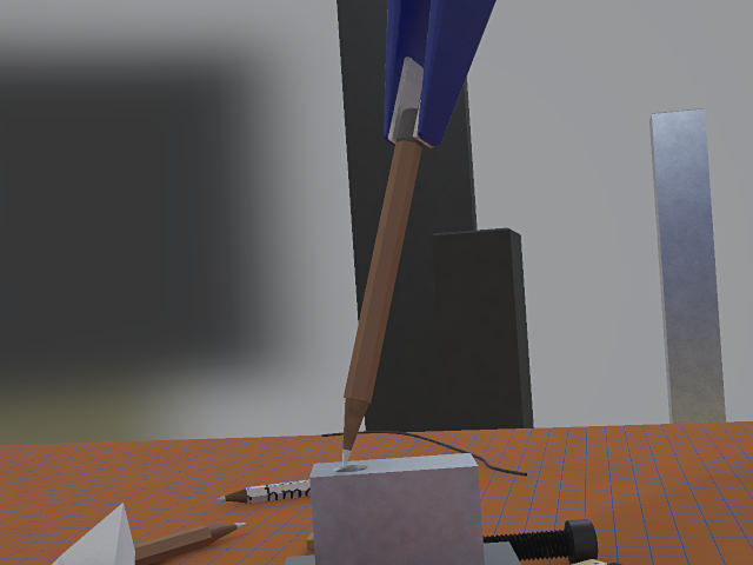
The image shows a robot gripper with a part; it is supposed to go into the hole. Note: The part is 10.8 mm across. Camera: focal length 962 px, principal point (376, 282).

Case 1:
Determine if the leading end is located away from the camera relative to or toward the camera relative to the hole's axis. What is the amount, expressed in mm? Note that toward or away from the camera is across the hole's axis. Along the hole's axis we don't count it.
Unclear from this view: somewhere between 10.0 mm toward and 1.0 mm away. A closer look or another angle would help.
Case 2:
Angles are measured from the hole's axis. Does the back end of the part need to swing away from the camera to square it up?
No
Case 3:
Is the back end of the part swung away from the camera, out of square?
Yes
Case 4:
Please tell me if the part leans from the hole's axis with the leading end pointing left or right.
Left
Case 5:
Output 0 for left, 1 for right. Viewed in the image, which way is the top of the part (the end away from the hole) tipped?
1
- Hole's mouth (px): (350, 468)
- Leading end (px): (343, 466)
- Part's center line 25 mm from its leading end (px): (356, 401)
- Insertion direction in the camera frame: [0.07, 1.00, 0.00]
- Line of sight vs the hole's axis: 79°
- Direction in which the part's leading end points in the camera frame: [-0.20, 0.96, -0.20]
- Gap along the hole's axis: 1.3 mm
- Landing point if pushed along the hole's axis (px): (343, 470)
